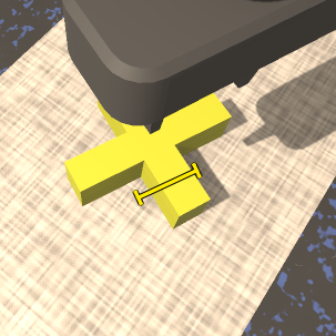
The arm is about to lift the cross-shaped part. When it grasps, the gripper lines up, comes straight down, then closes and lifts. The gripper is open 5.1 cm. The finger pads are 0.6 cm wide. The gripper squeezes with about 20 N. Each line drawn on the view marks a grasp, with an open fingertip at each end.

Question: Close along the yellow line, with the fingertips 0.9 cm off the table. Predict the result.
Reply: It's held firmly, and lifts cleanly.
